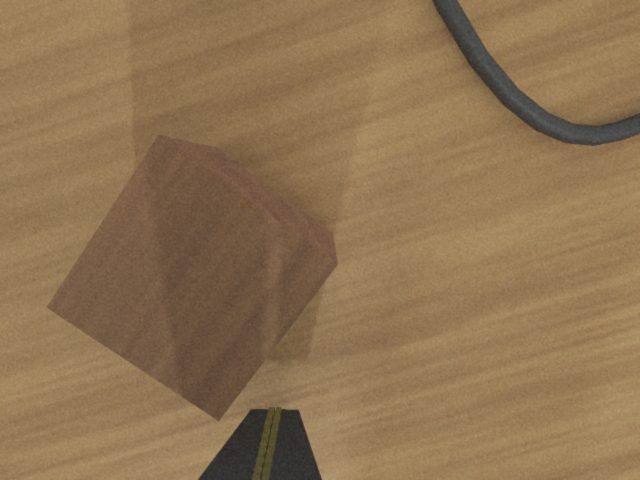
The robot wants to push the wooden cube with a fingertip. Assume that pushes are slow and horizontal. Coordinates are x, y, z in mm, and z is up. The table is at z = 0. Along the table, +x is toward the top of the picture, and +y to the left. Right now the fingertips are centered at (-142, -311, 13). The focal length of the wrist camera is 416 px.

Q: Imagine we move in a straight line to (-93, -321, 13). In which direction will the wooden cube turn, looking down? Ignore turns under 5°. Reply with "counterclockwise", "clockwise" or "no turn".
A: counterclockwise

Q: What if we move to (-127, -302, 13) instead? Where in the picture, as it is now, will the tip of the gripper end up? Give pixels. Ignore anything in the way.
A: (237, 382)
